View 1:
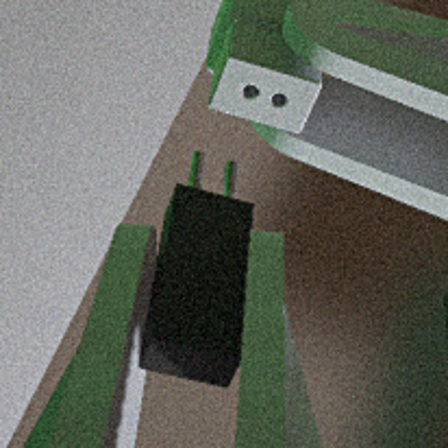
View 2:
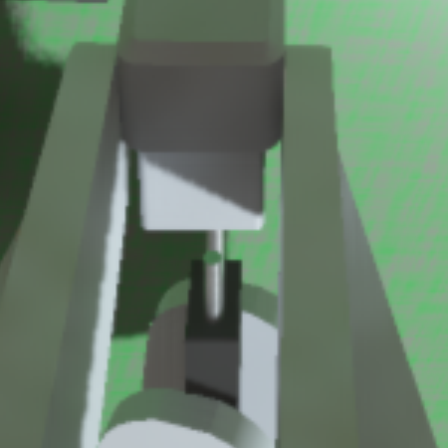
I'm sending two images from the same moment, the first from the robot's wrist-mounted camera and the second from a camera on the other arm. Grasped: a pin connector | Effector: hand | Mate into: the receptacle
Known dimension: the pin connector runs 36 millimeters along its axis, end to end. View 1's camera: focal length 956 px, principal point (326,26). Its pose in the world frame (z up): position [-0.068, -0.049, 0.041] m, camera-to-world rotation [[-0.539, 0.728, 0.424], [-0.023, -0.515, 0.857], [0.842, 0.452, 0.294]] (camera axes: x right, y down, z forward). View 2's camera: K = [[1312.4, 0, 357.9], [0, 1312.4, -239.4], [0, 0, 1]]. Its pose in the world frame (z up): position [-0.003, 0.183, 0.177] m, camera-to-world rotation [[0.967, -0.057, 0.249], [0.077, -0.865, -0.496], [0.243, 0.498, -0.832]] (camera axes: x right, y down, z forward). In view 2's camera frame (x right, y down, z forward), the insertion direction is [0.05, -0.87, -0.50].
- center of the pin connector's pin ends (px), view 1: (215,160)
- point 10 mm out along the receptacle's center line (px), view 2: (207,234)
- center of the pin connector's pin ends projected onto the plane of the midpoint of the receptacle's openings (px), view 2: (213,115)
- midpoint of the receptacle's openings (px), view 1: (264,96)
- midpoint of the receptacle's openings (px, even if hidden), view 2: (207,165)
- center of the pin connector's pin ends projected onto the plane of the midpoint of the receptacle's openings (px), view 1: (224,85)
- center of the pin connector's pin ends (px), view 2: (214,239)
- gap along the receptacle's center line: 19 mm
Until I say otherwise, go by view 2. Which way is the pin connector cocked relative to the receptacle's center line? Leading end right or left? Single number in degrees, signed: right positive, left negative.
0
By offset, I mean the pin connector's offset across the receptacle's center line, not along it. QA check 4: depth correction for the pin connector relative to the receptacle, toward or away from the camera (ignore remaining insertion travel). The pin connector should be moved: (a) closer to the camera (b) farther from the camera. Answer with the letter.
a
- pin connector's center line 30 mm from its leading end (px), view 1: (195,322)
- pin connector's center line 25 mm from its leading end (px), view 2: (214,380)
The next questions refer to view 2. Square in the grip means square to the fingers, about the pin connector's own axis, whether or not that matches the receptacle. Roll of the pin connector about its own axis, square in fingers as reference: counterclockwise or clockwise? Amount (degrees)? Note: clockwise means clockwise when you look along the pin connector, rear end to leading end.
clockwise, 15 degrees
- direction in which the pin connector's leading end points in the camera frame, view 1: [-0.02, -0.54, 0.84]
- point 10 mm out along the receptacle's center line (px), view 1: (262,134)
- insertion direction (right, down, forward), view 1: [-0.01, -0.53, 0.85]
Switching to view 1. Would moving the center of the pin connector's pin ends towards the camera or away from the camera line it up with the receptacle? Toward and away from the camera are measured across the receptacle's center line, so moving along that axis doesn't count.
away
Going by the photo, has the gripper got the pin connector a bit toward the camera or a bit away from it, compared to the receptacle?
A bit toward the camera, 1 mm.
